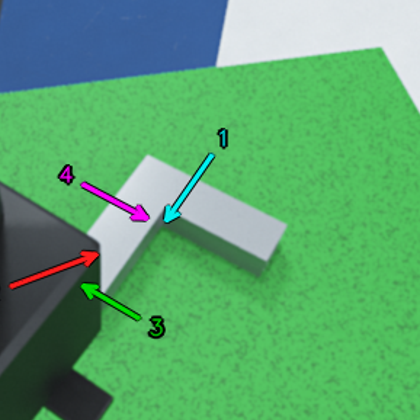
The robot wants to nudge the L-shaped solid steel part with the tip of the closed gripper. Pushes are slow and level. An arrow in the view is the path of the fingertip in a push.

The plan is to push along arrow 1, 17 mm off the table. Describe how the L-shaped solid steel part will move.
It slides along with almost no turn.
